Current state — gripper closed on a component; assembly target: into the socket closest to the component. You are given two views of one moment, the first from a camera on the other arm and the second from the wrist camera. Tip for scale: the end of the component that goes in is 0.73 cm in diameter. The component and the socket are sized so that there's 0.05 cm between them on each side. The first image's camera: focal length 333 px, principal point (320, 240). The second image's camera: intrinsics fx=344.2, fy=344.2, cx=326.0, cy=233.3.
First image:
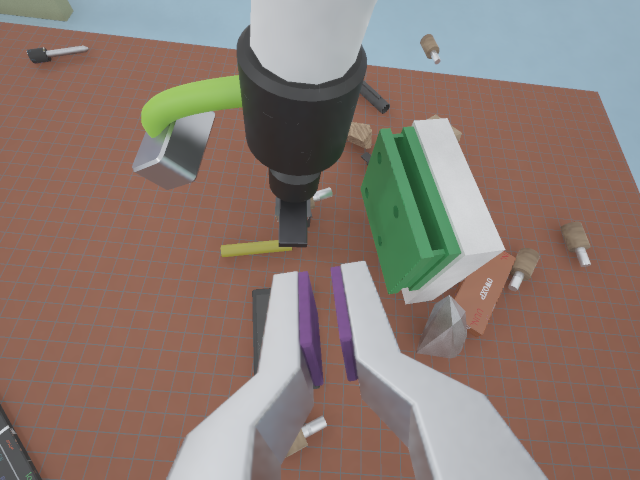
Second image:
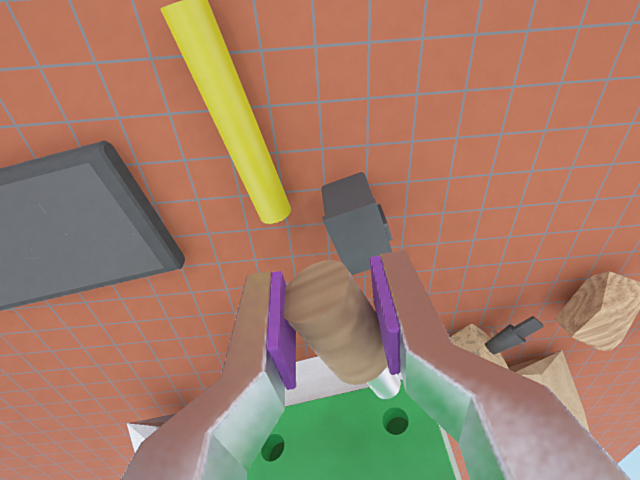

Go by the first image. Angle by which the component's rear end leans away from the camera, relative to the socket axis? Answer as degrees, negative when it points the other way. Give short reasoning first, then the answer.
If it were straight, the component would be seen about 79° from end-on
It's seen about 76° from end-on
Its rear end leans 79 - 76 = 3° towards the camera, so its tip points away from the camera
=> -3
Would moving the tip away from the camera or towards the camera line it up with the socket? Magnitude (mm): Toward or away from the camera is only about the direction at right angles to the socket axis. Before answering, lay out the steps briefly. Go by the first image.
The first image: tip at (331, 191), socket at (366, 192)
The second image: tip at (387, 385), socket at (395, 420)
Let g be the gap along the axis, d the offset away from the first image's camera, and s the offset downward in the first image
s ≈ -3.6 mm
In the first image it looks 26.7 mm out along the axis: 0.96 g + 0.29 d = 26.7
In the second image it looks 1.5 mm across the axis (right is positive): 0.67 d - 0.75 s = 1.5
Solving: g = 28.4 mm, d = -1.8 mm
=> Away, 1.8 mm
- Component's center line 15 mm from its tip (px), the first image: (312, 197)
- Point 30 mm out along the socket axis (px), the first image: (329, 196)
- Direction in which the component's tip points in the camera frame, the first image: [0.93, -0.32, 0.16]
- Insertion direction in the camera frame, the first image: [0.98, -0.12, 0.14]
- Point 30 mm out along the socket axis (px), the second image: (375, 372)
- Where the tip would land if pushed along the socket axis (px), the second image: (404, 430)
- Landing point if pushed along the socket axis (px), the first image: (367, 188)
